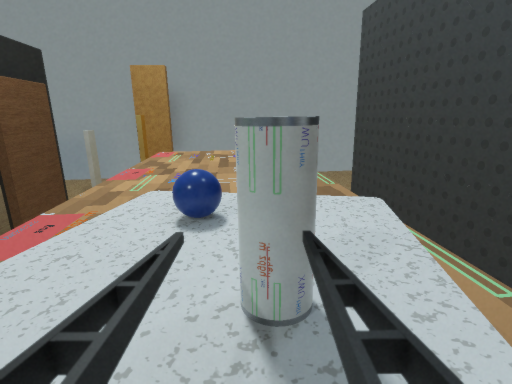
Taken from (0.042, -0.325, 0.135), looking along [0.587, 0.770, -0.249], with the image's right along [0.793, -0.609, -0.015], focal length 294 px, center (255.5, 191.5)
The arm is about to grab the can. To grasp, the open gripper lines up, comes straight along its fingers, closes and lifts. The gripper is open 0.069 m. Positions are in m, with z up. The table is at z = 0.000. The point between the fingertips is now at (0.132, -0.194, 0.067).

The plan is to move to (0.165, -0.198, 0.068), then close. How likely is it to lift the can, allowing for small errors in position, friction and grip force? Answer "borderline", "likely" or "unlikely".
unlikely

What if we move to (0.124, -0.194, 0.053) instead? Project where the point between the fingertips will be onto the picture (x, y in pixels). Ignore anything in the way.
(232, 261)

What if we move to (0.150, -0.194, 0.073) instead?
(267, 220)

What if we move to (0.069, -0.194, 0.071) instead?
(127, 263)

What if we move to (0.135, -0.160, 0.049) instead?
(219, 245)

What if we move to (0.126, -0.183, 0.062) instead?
(223, 241)

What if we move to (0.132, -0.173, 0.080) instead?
(223, 206)

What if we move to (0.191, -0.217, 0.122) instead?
(344, 137)

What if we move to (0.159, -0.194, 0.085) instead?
(277, 199)
